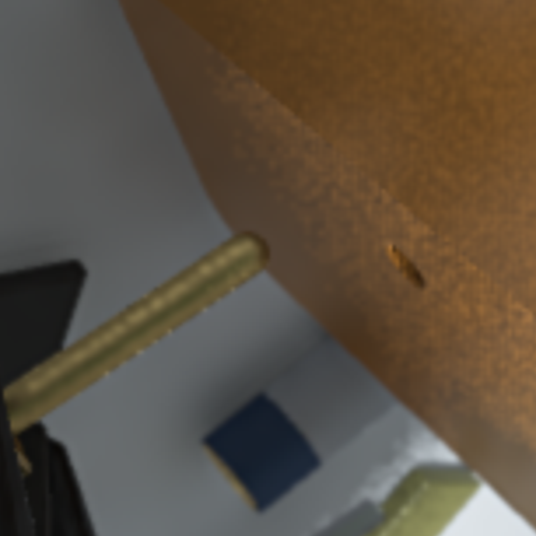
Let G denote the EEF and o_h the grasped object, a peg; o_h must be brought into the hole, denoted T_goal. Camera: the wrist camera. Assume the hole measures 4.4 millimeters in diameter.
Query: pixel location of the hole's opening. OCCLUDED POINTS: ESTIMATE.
(405, 266)
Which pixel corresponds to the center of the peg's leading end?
(265, 241)
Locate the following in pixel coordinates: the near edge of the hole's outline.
(411, 263)
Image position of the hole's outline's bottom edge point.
(421, 285)
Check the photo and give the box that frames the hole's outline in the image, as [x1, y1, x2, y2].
[388, 247, 422, 286]
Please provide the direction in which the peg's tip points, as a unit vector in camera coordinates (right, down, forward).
[0.83, -0.56, -0.04]
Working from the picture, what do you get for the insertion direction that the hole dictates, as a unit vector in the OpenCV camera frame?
[0.78, -0.62, 0.01]
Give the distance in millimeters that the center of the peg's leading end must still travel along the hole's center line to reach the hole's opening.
8.1 mm
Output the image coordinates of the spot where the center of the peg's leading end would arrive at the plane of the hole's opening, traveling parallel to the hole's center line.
(336, 184)
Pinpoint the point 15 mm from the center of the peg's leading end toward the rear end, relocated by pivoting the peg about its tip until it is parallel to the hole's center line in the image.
(132, 347)
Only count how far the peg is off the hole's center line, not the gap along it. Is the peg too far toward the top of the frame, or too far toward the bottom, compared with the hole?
Too far toward the top
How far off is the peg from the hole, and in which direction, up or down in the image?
9.3 mm up
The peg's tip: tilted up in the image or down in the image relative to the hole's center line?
Down
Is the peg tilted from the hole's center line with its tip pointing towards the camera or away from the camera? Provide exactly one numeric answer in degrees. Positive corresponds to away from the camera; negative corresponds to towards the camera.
-3
